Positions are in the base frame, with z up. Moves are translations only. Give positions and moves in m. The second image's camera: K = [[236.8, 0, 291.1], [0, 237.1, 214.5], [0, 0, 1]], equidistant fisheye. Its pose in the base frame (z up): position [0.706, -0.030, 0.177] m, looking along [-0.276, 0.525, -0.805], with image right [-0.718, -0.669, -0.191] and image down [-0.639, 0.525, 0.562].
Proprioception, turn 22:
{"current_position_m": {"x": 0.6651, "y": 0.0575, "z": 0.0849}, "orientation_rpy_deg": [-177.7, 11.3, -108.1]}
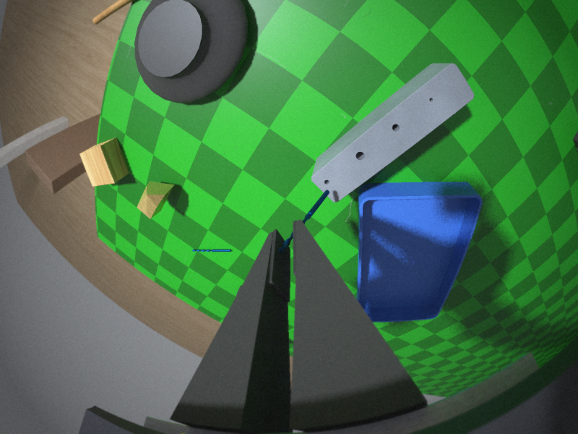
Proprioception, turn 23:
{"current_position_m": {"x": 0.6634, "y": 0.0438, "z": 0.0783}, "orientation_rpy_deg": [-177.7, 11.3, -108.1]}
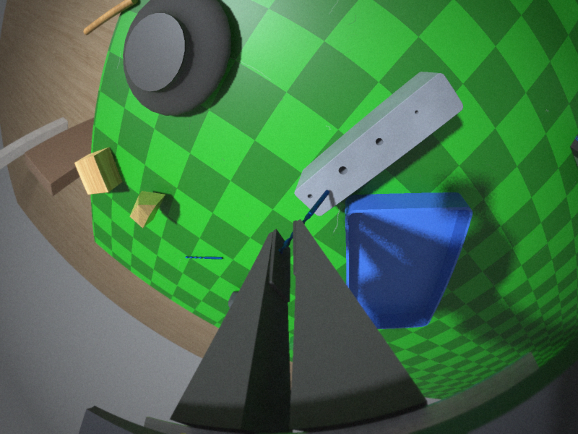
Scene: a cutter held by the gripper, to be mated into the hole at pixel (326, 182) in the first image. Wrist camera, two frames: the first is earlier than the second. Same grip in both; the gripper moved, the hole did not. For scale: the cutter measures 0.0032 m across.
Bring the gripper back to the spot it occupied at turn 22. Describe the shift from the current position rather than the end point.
{"x": 0.0017, "y": 0.0137, "z": 0.0066}

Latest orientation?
[-177.7, 11.3, -108.1]
